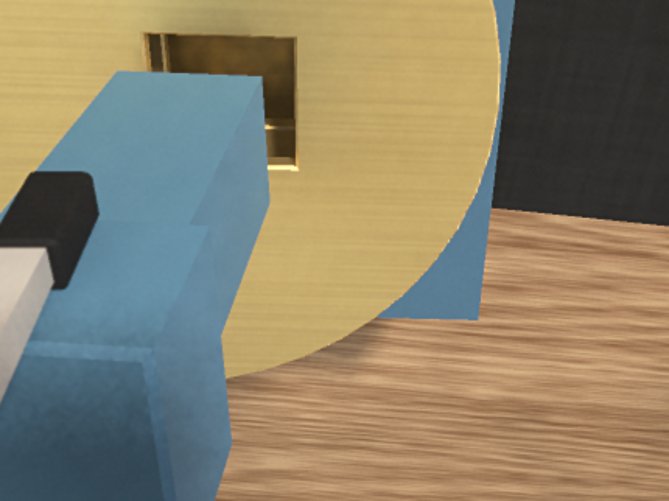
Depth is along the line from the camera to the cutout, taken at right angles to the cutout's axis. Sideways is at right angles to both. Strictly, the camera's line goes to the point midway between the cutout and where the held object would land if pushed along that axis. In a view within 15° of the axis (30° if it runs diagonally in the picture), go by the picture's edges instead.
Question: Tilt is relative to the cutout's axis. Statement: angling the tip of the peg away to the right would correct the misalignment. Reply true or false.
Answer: false
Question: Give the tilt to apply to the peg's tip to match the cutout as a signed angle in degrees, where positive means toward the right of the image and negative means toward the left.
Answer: -6°
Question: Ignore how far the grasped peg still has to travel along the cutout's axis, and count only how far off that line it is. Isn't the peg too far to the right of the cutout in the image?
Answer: No
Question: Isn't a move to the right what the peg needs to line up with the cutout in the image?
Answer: Yes
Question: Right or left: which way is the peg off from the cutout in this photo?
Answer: It's off to the left.
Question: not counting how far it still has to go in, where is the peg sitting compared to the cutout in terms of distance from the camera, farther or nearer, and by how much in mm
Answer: farther, 4 mm
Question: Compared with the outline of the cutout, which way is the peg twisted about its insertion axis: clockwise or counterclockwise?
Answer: It's twisted counterclockwise.
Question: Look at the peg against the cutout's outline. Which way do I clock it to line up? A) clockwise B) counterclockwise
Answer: A
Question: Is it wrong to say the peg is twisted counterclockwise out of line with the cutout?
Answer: No
